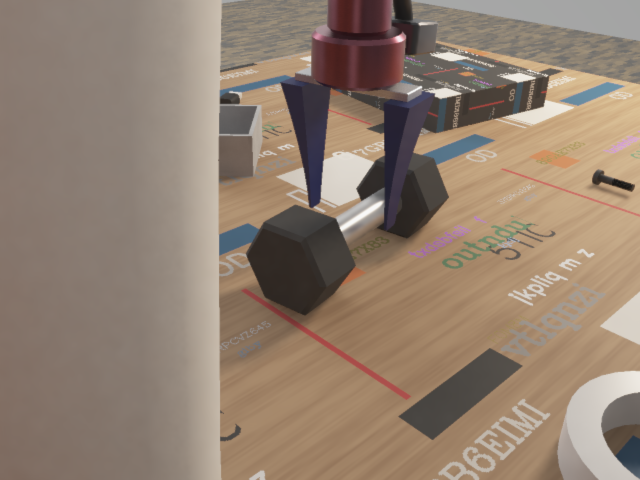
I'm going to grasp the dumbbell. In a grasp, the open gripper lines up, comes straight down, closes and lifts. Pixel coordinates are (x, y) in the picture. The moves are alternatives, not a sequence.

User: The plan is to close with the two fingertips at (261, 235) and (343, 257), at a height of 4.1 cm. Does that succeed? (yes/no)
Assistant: no

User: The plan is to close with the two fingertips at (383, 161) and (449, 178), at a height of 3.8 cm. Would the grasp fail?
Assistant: Yes.

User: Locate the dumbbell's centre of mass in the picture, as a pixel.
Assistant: (355, 222)
